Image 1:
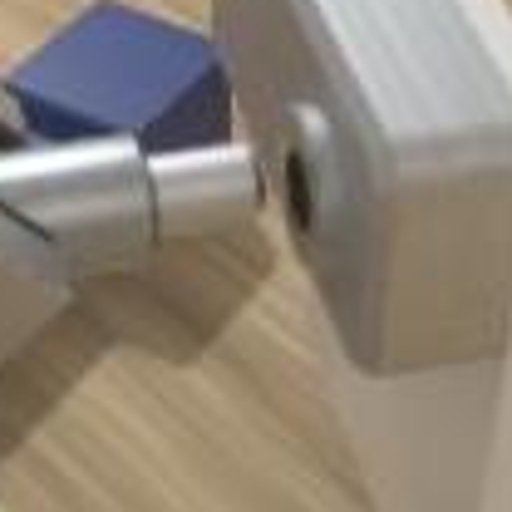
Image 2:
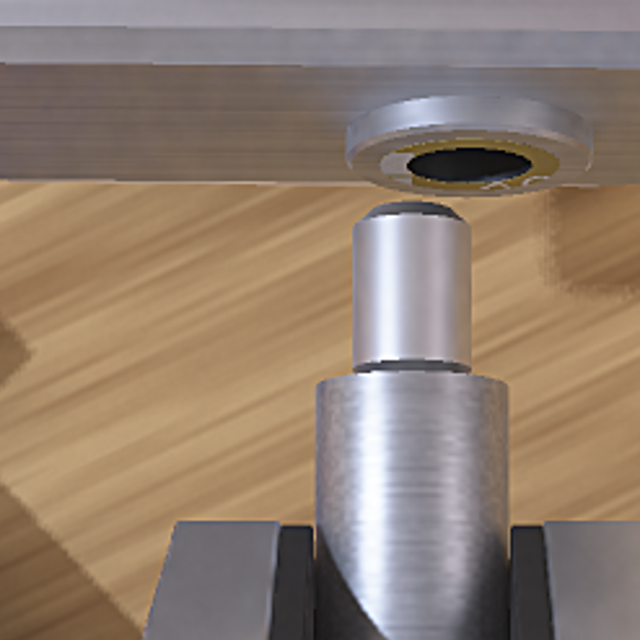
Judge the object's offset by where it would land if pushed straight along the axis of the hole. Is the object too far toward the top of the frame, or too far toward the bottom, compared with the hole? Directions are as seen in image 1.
Too far toward the top

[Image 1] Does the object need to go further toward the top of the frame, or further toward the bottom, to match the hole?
Further toward the bottom

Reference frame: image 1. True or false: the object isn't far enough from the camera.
False
